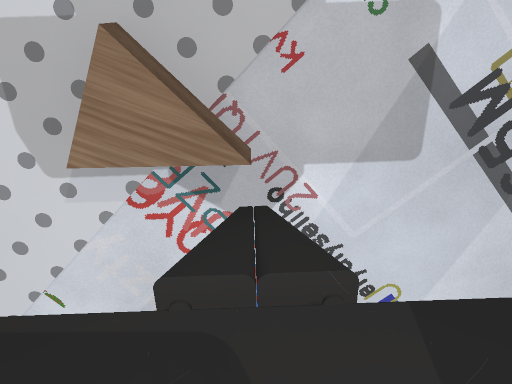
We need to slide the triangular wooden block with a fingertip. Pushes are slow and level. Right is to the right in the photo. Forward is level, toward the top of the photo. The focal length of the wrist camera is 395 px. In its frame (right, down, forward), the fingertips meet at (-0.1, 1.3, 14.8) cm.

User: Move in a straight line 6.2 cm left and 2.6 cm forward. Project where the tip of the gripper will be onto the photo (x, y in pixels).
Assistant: (73, 161)

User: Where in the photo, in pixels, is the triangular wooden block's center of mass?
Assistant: (147, 117)

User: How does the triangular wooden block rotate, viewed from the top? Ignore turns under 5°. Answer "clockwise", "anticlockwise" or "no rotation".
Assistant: clockwise
